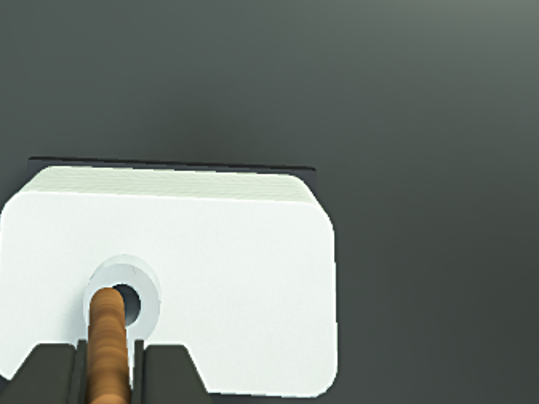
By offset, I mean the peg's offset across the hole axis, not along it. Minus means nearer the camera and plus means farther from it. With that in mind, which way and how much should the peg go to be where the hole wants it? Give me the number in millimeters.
+3 mm

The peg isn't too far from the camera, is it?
No, it isn't.

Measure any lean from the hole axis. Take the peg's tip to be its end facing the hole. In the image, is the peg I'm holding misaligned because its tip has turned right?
No

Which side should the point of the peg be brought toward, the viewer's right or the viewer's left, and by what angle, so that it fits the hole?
The viewer's right, 6.1°

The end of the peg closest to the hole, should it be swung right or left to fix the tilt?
It should be swung right.

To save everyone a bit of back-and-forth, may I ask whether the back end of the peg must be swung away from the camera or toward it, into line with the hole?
Away

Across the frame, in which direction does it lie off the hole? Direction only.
left
